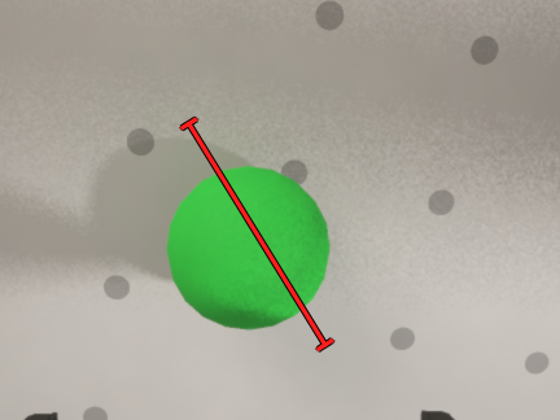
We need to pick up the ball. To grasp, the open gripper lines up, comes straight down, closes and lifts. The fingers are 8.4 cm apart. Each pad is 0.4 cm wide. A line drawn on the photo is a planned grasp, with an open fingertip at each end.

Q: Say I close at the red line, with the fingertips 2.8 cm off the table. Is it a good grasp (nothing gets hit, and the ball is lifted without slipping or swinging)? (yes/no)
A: yes
